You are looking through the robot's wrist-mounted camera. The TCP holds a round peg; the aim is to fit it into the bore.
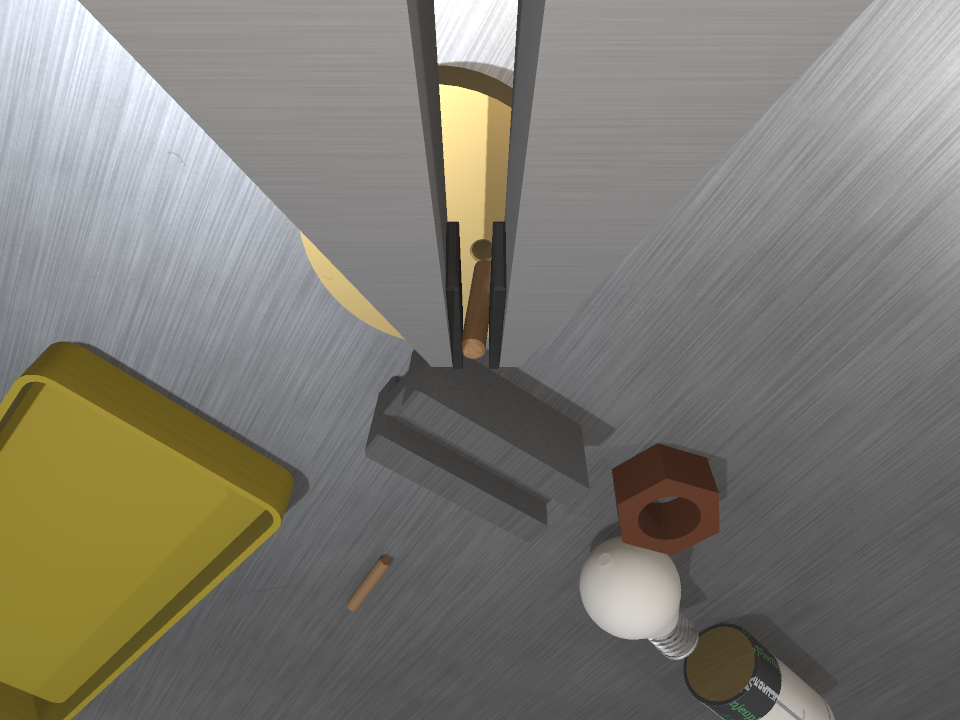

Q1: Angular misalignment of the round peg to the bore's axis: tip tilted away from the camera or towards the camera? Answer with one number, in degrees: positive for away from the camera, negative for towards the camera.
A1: -4
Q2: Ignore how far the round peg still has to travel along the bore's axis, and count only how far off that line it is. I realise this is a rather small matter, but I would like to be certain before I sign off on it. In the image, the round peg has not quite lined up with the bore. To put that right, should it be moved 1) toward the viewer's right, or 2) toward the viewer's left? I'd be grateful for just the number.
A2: 2
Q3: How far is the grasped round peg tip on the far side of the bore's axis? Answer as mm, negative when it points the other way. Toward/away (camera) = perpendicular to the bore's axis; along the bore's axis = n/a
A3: -0.4
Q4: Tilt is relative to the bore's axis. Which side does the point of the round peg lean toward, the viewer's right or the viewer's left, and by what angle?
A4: The viewer's right, 3°
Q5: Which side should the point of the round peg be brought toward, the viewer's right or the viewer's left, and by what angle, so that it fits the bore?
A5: The viewer's left, 3°
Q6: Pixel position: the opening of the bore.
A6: (482, 251)
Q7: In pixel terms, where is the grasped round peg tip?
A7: (485, 267)
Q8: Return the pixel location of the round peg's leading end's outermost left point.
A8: (477, 266)
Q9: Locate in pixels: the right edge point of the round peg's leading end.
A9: (493, 268)
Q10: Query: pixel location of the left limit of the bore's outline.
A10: (471, 250)
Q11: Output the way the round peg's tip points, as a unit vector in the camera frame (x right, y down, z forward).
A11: [0.09, -0.63, 0.77]
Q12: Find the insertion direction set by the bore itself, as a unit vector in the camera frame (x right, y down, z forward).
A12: [0.04, -0.57, 0.82]
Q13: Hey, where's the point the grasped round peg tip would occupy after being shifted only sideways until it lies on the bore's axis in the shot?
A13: (481, 268)
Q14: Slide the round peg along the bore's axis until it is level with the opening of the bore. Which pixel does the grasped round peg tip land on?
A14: (486, 249)
